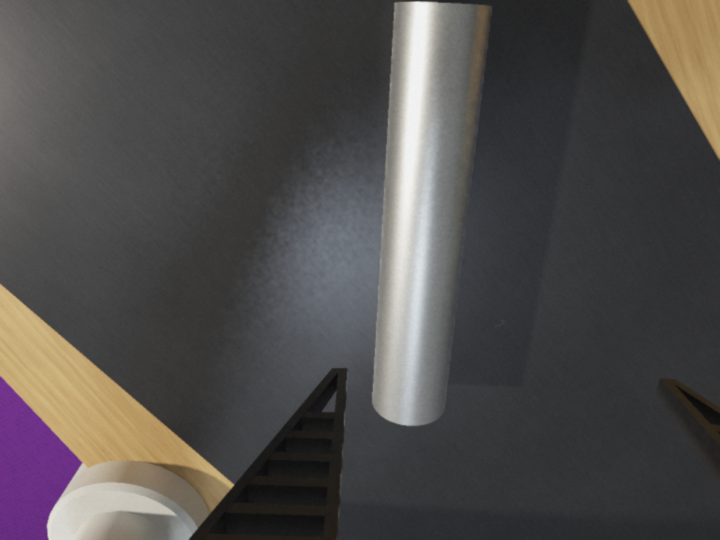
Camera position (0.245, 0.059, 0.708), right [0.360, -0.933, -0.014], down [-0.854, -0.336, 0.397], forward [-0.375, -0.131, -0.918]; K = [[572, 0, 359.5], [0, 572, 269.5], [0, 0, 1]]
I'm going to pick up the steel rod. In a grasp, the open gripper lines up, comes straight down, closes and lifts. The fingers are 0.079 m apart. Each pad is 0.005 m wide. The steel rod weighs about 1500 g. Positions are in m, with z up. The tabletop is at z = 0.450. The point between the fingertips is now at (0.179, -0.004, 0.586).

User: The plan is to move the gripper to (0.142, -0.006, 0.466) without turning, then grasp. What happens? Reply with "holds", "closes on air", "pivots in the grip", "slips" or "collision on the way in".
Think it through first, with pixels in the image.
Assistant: Open fingertips: (332, 294) and (499, 299)
Their height above the table: 0.016 m
Way in: clear.
The fingers overlap it by 0.021 m from their tips.
Width at the pads: 0.036 m
Once gripped, the pads press on it head-on.
Weight: about 1500 g
Center of mass: (423, 231), 0.034 m horizontally from the middle of where it's gripped
That's more twist than the pads can resist.
Answer: pivots in the grip

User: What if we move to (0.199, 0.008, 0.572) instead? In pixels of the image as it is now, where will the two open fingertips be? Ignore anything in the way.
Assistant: (332, 272) and (635, 282)

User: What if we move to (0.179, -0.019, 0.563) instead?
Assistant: (396, 348) and (664, 356)
